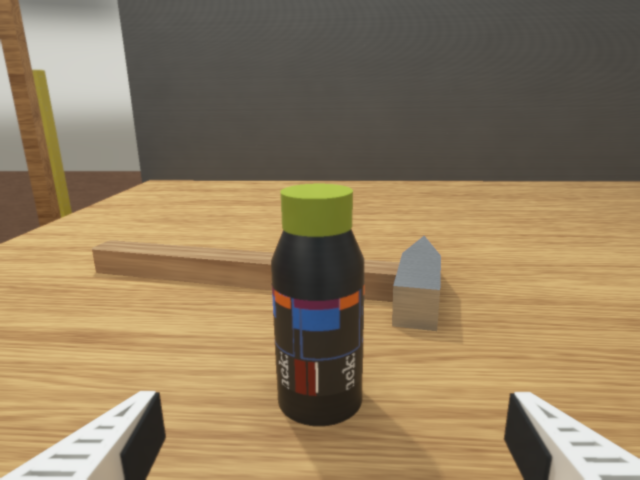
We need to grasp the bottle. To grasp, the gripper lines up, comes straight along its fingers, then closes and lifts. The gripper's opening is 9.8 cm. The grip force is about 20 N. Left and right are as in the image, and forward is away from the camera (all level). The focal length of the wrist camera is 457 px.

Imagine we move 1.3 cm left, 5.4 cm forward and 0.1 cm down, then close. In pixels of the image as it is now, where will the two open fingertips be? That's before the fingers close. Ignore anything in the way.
(176, 325) and (420, 325)

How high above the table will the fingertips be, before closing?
4.2 cm

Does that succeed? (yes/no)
no

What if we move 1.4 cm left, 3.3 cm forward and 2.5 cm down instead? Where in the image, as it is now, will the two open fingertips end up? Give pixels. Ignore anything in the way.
(162, 411) and (426, 412)

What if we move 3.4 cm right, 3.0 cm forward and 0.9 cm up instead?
(288, 332) and (576, 332)

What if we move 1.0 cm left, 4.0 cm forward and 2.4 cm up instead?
(163, 283) and (440, 282)

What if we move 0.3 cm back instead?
(159, 422) and (510, 423)

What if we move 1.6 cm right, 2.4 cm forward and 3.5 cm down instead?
(241, 449) and (514, 451)

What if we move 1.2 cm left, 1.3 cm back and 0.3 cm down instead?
(104, 457) and (478, 459)
